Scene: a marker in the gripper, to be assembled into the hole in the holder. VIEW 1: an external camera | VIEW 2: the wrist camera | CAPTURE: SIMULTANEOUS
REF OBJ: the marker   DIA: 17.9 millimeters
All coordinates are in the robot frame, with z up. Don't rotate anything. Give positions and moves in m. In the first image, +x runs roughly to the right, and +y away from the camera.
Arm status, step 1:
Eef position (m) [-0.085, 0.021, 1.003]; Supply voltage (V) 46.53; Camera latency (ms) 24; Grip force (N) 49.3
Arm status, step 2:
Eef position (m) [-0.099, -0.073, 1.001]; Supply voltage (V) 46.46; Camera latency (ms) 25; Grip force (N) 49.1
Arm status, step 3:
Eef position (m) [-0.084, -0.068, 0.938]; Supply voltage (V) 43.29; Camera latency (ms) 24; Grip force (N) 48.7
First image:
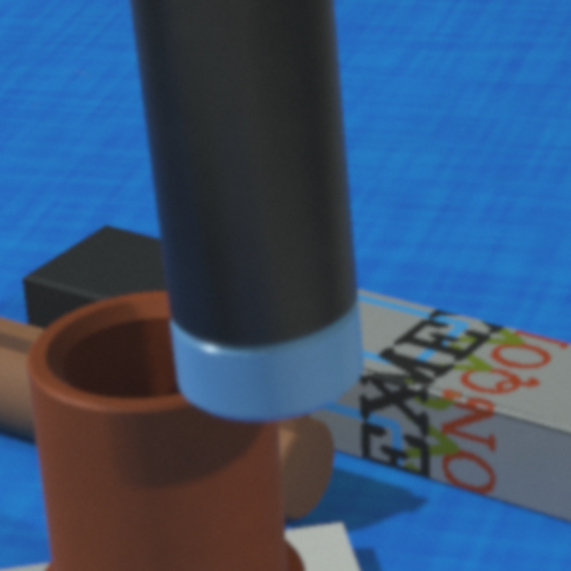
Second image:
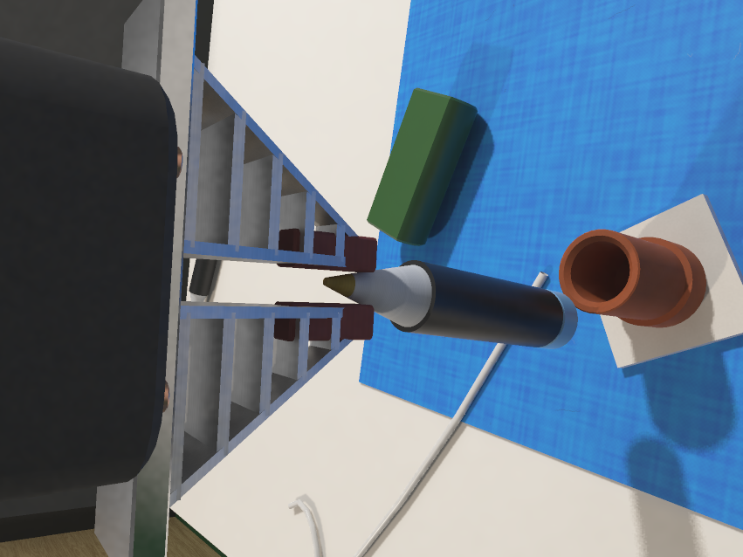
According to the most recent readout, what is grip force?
48.7 N
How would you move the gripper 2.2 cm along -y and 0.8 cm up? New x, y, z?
[-0.084, -0.090, 0.946]
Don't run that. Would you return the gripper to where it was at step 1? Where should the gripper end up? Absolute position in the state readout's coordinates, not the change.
[-0.085, 0.021, 1.003]
